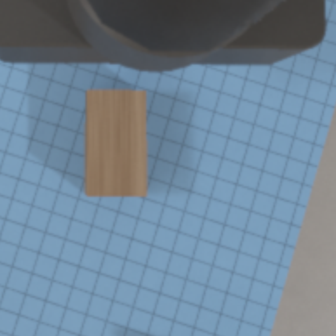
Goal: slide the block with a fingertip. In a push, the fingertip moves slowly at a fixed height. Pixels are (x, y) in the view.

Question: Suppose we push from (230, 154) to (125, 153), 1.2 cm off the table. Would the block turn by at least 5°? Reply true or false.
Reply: true
